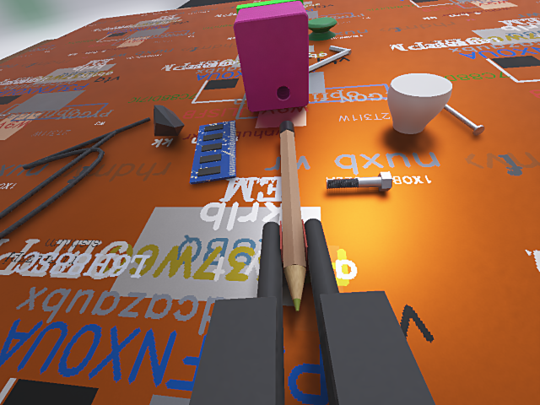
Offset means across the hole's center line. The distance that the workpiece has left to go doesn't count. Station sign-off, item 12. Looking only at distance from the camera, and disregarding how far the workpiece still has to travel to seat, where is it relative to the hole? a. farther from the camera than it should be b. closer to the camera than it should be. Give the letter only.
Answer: a
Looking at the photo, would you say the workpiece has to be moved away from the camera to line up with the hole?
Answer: No
